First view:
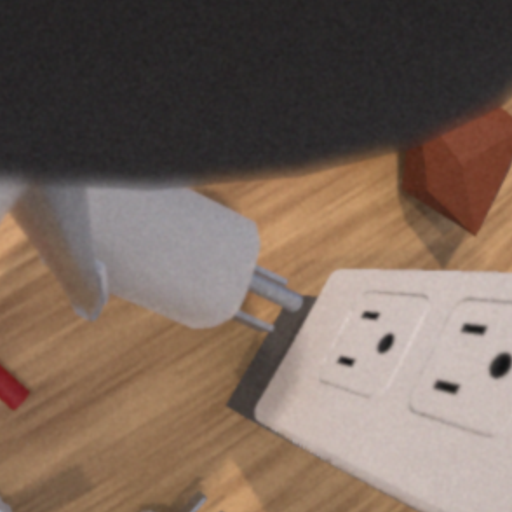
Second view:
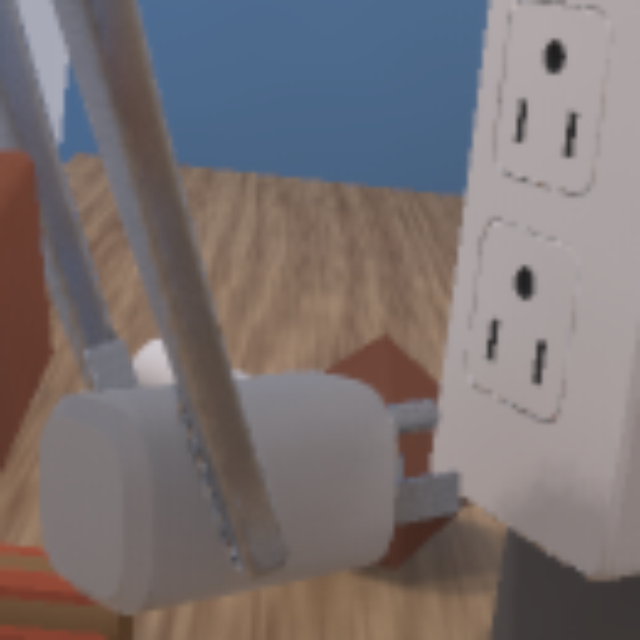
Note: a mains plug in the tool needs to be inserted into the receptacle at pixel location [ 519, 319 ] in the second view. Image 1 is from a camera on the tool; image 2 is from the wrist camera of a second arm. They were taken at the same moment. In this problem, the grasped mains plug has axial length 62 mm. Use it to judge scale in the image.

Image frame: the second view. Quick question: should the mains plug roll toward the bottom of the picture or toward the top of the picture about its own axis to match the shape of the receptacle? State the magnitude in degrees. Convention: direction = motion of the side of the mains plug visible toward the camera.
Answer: 9° down
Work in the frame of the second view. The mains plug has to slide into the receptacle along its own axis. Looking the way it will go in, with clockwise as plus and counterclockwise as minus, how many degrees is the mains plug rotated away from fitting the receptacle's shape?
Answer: -9°
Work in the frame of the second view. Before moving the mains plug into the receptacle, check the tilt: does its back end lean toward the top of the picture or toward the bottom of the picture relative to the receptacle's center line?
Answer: down
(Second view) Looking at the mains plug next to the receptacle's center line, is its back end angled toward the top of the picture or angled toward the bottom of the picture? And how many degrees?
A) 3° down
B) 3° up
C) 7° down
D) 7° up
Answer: A
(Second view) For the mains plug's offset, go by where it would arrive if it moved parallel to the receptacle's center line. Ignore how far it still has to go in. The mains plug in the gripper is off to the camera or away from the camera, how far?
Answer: Away from the camera, 6.6 mm.
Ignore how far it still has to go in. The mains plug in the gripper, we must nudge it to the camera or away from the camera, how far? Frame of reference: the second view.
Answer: To the camera, 6.6 mm.
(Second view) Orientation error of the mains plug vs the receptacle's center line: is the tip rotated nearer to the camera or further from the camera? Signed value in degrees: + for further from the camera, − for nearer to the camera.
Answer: 9
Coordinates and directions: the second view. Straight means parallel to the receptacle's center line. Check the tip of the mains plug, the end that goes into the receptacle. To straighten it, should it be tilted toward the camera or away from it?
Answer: Toward the camera
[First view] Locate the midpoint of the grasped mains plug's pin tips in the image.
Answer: (285, 305)
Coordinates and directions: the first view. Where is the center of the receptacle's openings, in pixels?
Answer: (370, 340)
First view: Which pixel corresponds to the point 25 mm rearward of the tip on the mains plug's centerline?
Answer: (201, 266)
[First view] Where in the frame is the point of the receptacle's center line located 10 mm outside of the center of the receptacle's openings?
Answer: (341, 318)
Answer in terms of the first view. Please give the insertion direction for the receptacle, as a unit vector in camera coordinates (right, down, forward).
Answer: [0.82, 0.53, 0.22]
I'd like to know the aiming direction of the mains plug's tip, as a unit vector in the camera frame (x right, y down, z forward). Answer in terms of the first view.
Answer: [0.89, 0.38, 0.24]
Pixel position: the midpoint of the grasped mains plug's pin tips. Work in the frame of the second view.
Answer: (430, 450)
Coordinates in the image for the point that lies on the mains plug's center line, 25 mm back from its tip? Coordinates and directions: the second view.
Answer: (303, 472)
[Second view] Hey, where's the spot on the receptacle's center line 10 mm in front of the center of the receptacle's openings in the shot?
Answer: (467, 322)
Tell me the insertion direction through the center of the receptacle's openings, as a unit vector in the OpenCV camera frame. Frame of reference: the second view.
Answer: [0.85, 0.06, 0.52]
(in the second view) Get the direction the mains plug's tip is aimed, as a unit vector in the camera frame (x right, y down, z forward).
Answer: [0.75, 0.04, 0.66]
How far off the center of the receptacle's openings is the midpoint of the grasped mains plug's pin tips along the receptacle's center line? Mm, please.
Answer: 14.1 mm
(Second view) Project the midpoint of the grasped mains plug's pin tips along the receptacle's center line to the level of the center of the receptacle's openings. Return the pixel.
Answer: (504, 443)
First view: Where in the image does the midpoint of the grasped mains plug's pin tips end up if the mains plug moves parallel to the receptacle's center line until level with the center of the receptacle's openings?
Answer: (324, 333)
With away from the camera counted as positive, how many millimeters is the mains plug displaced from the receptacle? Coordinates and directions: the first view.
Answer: 19.9 mm
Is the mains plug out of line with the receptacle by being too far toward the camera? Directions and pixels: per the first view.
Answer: No
